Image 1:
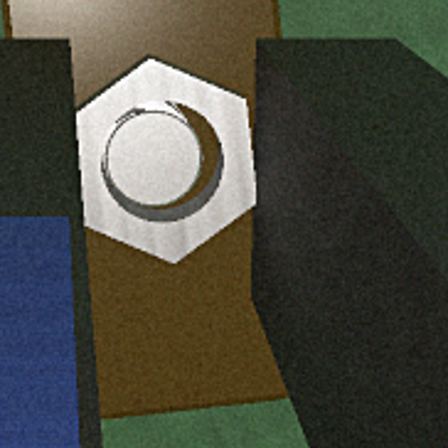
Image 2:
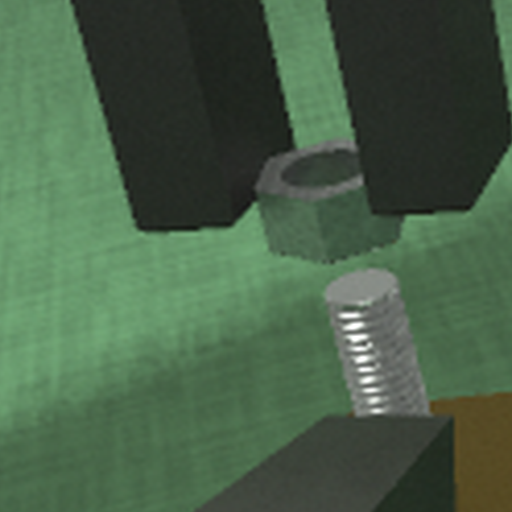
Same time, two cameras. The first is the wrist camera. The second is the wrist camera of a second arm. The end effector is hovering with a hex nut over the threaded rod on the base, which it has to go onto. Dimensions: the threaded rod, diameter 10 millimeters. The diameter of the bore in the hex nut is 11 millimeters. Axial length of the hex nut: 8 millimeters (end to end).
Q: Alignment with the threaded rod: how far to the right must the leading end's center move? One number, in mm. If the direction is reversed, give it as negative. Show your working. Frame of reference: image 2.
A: Leading end at (340, 231), threaded rod at (360, 286)
Gap along the axis ≈ 8.7 mm
Pushed straight on, it lands at (356, 292)
Its miss has a component of 5.7 px to the left
Scale that way ≈ 7.92 px/mm
Offset = 5.7 / 7.92 = 0.7 mm
Answer: 0.7
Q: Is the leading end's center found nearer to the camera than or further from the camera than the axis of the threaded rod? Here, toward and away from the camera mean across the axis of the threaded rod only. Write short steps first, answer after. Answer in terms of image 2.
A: Leading end at (340, 231), threaded rod at (360, 286)
Gap along the axis ≈ 8.7 mm
Pushed straight on, it lands at (356, 292)
Its miss has a component of 5.5 px nearer to the camera
Scale that way ≈ 3.48 px/mm
Offset = 5.5 / 3.48 = 1.6 mm
Answer: Nearer
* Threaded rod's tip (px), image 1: (153, 158)
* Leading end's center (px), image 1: (159, 151)
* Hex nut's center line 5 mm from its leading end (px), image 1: (161, 157)
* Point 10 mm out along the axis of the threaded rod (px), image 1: (159, 171)
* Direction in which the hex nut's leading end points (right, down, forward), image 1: [0.03, -0.08, 1.00]
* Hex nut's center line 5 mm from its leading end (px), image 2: (332, 194)
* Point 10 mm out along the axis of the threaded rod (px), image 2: (342, 215)
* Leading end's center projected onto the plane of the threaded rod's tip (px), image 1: (154, 141)
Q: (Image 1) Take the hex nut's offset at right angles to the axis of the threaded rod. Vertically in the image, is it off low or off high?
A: High
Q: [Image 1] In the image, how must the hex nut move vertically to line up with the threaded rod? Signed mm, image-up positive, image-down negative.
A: -1.7 mm
